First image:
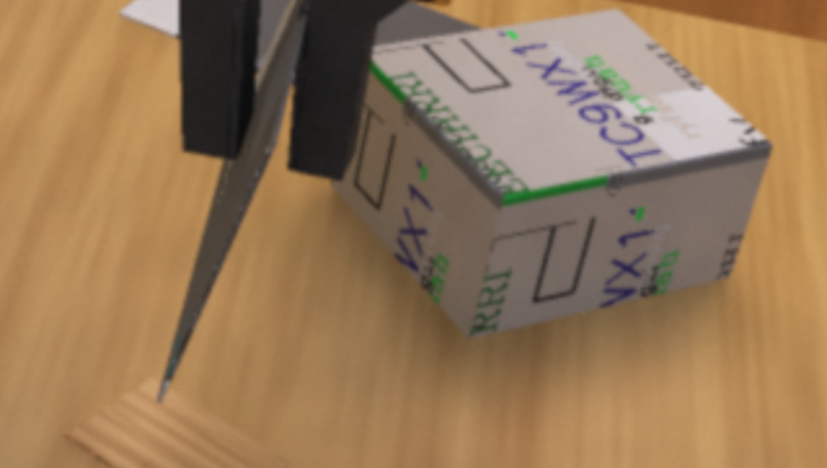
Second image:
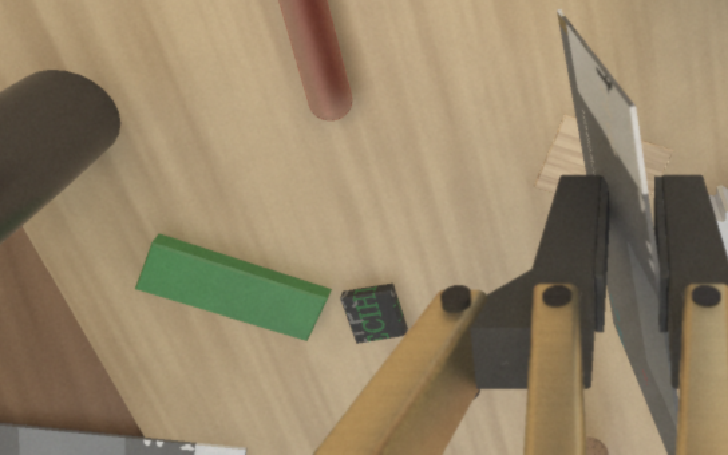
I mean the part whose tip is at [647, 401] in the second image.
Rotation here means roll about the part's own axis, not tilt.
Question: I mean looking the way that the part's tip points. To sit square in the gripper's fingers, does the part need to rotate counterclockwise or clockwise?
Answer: Clockwise
